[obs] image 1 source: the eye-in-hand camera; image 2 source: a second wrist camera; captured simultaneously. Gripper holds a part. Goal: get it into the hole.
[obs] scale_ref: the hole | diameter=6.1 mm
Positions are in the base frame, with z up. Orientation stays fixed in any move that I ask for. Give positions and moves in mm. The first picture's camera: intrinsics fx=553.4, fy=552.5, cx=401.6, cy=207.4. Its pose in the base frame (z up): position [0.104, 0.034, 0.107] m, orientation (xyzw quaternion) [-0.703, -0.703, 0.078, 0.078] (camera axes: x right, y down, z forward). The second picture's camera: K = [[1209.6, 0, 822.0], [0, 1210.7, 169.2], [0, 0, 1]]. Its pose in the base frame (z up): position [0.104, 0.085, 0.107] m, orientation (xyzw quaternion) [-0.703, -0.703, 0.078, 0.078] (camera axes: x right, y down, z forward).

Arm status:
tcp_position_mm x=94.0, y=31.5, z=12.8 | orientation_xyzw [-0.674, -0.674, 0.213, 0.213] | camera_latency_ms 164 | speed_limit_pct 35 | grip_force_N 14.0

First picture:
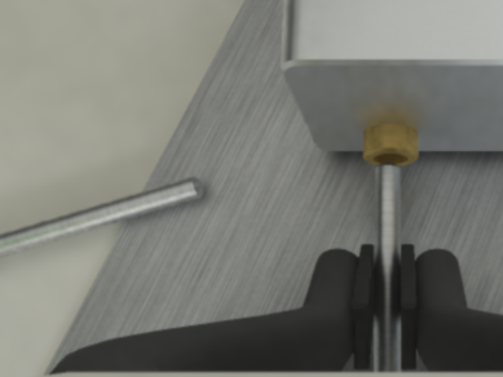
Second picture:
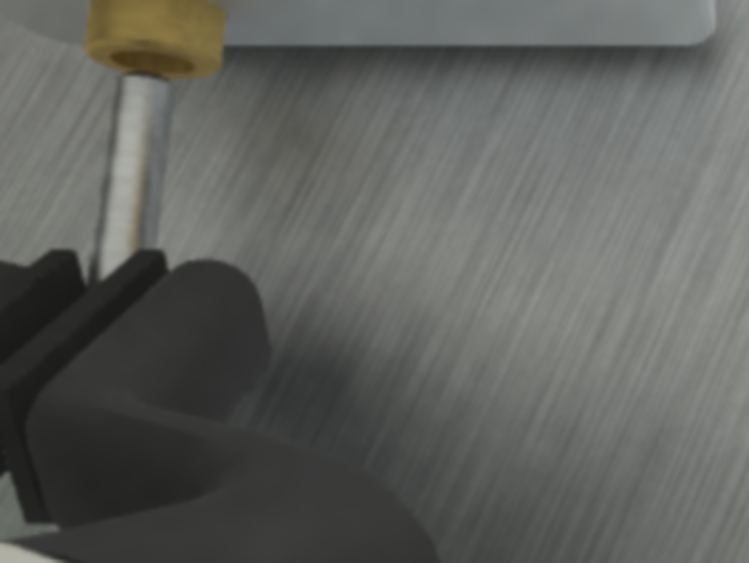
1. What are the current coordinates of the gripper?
x=94.0, y=31.5, z=12.8

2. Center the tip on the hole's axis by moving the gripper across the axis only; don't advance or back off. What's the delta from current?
x=0.0, y=0.5, z=0.0
